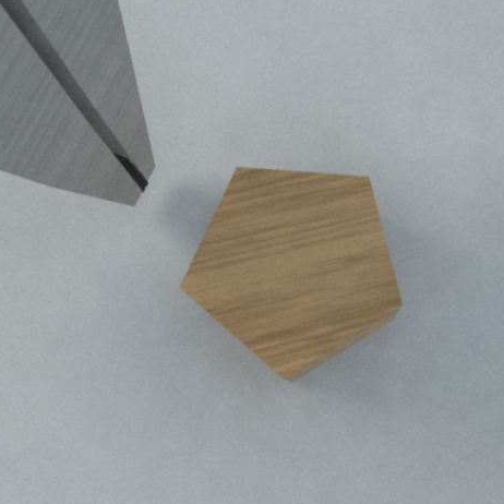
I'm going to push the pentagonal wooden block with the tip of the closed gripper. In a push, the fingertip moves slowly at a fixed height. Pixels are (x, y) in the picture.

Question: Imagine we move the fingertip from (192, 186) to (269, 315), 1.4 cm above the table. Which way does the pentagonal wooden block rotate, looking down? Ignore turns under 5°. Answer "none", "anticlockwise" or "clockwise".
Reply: anticlockwise
